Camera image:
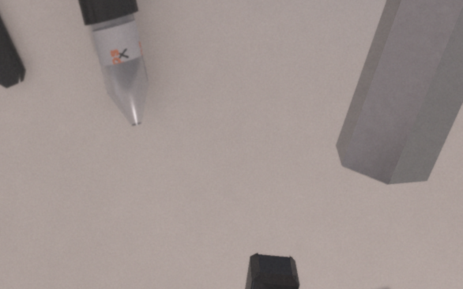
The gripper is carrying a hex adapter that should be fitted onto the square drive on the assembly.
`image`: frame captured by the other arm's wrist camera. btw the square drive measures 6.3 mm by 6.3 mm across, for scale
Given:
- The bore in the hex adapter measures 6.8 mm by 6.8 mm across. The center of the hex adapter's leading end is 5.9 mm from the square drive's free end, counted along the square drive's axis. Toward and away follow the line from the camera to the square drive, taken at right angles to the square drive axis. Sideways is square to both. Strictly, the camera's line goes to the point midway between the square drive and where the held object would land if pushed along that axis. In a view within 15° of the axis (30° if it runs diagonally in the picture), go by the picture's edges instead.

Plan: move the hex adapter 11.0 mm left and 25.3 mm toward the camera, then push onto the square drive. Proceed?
No. Tilt the hex adapter's tail end 6° left, pivoting on its leading end. Roll it 2° counterclockwise, as seen from its tail end. Then make that move, and slide it straight on.
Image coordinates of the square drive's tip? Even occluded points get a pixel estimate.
[275, 264]
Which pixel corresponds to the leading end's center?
[379, 164]
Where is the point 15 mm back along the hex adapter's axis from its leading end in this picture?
[414, 74]
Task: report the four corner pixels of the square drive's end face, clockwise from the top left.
[254, 251], [292, 255], [296, 277], [256, 274]
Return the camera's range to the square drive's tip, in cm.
9.1 cm
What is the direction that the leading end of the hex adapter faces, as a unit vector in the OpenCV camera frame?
[-0.09, 0.84, 0.53]
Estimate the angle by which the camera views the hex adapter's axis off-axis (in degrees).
67
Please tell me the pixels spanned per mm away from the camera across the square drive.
4.1
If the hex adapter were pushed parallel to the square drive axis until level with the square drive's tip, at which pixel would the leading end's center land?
[370, 195]
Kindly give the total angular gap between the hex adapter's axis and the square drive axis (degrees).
6
